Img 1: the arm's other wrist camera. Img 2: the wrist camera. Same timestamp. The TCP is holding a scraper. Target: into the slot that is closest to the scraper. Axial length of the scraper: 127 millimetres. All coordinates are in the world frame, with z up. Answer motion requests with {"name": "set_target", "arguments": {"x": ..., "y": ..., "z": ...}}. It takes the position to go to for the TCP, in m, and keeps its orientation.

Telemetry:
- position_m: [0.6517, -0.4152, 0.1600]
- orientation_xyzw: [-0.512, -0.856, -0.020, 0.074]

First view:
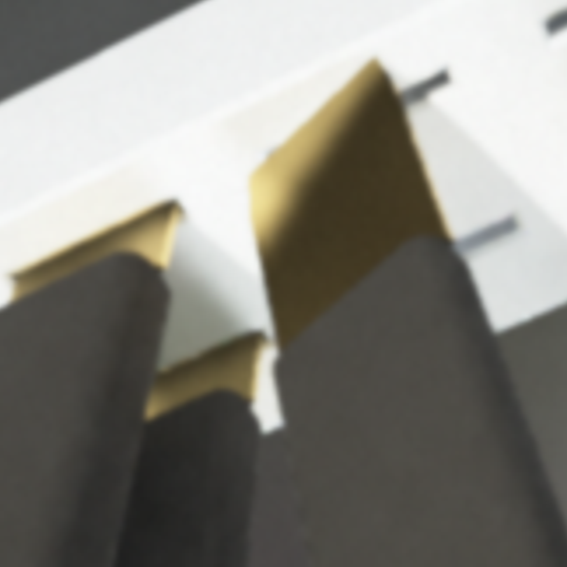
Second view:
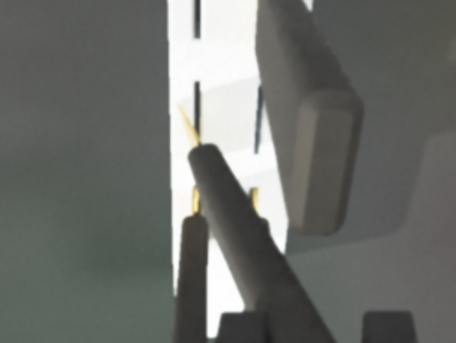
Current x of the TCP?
0.6517 m
